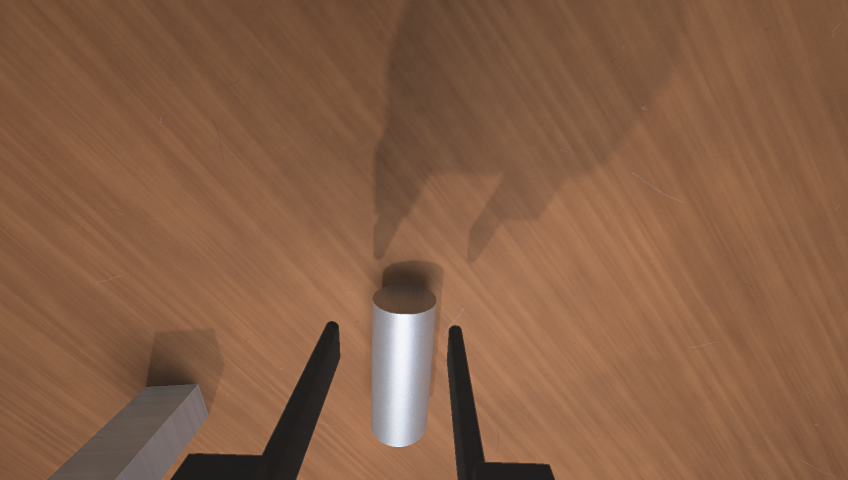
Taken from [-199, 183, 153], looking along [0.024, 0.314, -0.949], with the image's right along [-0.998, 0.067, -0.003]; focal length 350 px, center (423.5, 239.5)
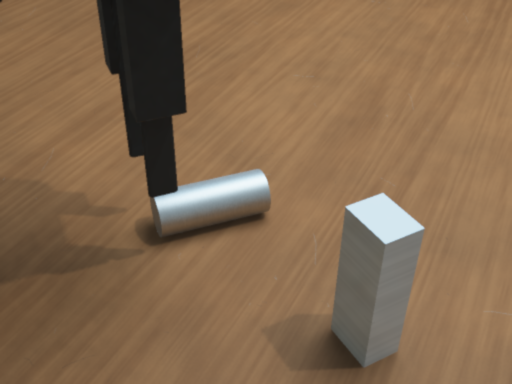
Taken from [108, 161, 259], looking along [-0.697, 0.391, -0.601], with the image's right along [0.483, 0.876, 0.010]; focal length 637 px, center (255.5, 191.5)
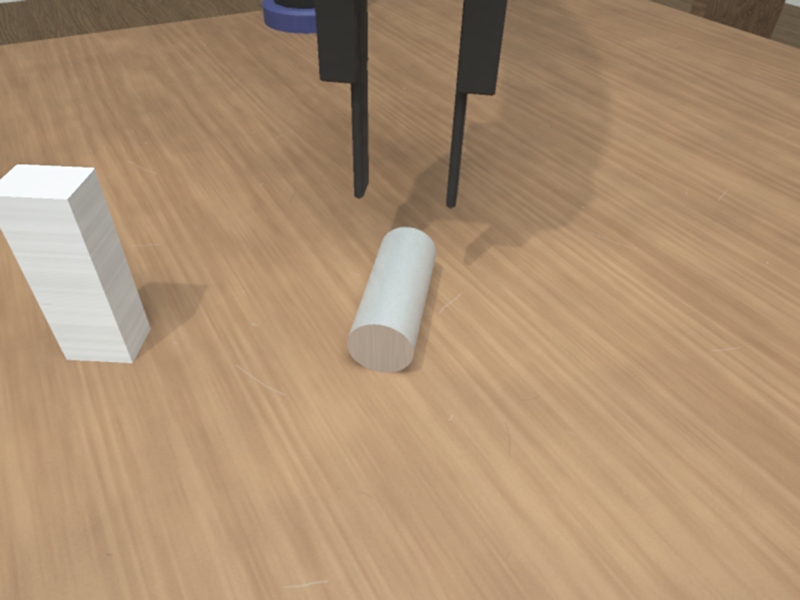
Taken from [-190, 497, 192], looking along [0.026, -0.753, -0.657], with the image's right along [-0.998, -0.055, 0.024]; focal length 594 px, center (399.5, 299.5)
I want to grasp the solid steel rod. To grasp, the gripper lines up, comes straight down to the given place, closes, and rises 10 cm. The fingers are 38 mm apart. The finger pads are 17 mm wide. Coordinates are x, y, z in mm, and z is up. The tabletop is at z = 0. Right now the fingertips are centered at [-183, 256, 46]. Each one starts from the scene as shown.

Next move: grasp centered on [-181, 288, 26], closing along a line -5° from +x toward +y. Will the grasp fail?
Yes.

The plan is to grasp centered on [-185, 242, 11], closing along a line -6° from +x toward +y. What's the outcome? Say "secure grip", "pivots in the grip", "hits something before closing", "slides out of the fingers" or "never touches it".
never touches it

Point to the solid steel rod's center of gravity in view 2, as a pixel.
[210, 202]

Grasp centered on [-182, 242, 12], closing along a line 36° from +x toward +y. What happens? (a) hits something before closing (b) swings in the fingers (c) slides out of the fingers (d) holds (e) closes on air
a

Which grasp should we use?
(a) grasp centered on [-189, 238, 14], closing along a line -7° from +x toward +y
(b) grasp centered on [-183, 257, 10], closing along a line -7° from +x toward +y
(b)

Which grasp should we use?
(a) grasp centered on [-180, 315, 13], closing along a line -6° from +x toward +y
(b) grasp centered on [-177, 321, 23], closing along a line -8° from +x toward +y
(a)

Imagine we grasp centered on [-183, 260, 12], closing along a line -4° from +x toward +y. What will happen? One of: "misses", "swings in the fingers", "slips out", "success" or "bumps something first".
success

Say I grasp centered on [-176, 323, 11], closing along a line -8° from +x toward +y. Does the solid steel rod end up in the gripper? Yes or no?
Yes

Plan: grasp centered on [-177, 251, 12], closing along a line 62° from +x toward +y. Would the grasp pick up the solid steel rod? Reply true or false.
false

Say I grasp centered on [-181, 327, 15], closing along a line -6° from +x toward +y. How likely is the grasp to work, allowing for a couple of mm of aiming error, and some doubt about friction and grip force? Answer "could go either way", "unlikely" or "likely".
could go either way

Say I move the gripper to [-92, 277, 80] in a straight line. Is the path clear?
Yes.
